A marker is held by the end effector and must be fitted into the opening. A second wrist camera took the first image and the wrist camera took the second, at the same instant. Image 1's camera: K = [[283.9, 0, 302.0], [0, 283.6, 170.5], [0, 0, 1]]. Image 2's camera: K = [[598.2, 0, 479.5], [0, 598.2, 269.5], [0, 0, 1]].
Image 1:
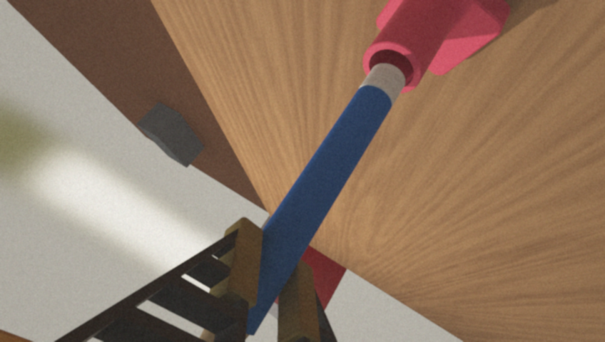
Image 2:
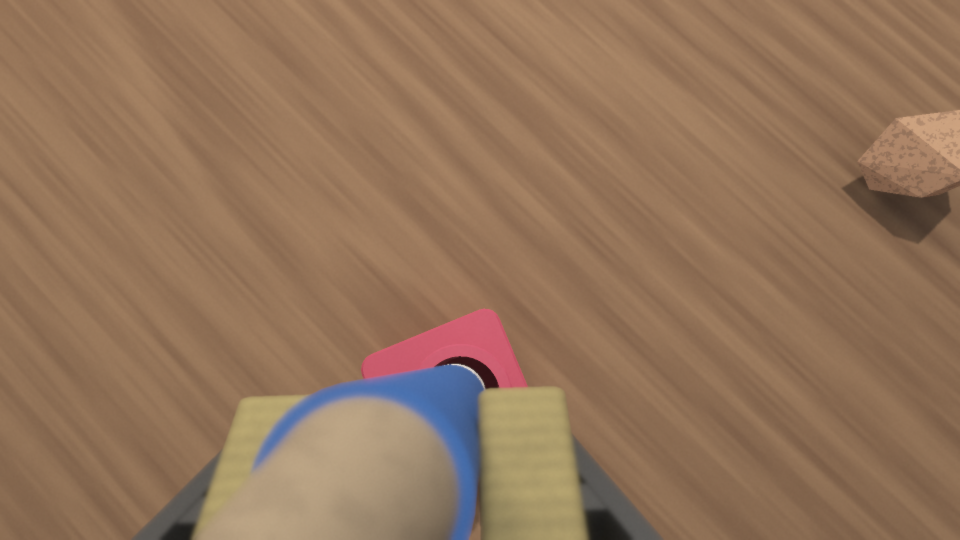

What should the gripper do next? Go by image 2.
It's lined up and straight, so slide it straight in.

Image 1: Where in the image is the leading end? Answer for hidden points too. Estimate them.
(388, 77)

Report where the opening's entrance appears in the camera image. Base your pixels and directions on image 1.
(390, 70)

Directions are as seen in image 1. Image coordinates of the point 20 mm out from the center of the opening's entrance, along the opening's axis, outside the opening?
(368, 103)

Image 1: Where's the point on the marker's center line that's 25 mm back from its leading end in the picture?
(360, 120)

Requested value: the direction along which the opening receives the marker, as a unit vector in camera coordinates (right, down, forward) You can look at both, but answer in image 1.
[0.53, -0.77, 0.34]

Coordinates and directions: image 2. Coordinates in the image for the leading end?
(454, 395)

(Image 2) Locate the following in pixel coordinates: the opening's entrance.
(460, 396)

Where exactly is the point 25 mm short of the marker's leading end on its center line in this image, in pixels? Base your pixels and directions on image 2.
(447, 403)

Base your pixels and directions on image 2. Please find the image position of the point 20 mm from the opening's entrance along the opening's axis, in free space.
(456, 402)

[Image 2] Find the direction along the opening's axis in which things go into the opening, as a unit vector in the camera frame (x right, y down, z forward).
[0.01, 0.15, 0.99]

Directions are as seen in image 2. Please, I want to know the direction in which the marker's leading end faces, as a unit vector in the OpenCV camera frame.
[0.02, 0.14, 0.99]

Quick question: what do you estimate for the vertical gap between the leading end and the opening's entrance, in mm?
3

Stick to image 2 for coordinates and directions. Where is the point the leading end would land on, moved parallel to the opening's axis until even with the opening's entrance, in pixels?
(455, 395)

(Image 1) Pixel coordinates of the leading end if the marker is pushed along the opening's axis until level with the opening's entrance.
(391, 72)

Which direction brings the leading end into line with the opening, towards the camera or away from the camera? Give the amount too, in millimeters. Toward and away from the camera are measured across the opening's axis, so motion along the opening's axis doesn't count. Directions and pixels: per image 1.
1 mm towards
